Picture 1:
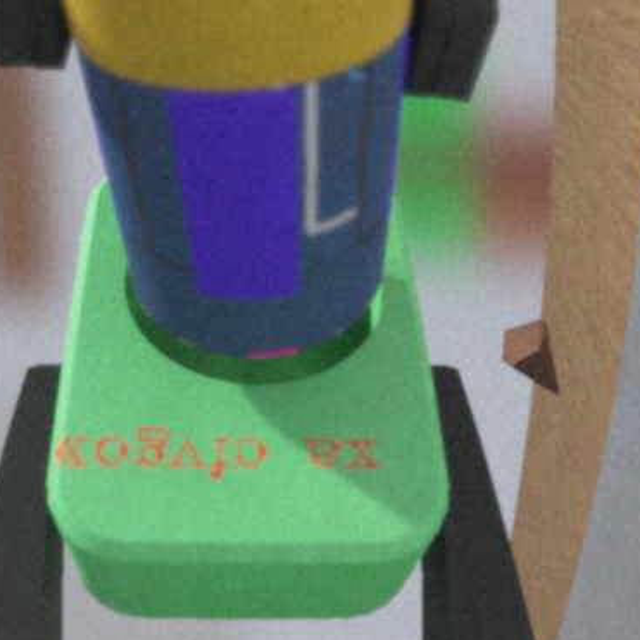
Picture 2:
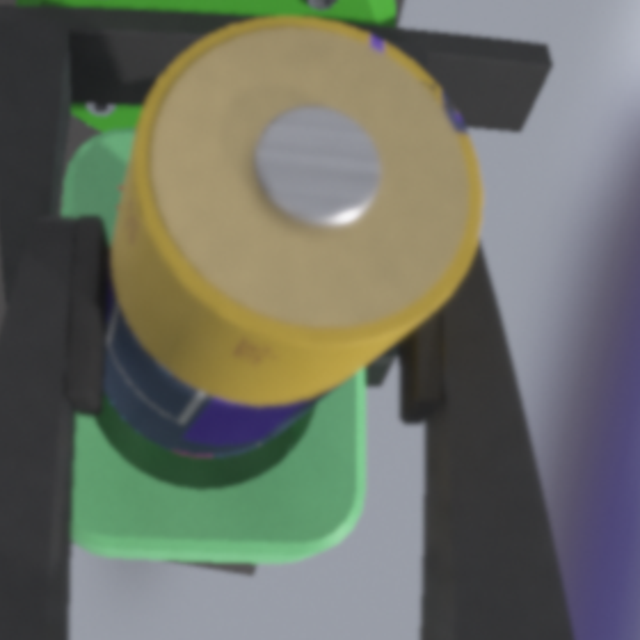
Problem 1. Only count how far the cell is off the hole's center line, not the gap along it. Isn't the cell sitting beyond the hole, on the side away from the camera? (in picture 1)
No
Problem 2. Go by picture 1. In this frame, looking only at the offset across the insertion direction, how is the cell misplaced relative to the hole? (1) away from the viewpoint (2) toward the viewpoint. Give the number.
2
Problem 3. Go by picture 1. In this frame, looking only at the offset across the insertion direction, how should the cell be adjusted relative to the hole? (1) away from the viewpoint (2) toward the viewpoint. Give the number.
1
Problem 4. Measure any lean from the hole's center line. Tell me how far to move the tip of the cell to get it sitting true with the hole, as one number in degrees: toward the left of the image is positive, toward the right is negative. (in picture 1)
4.8°
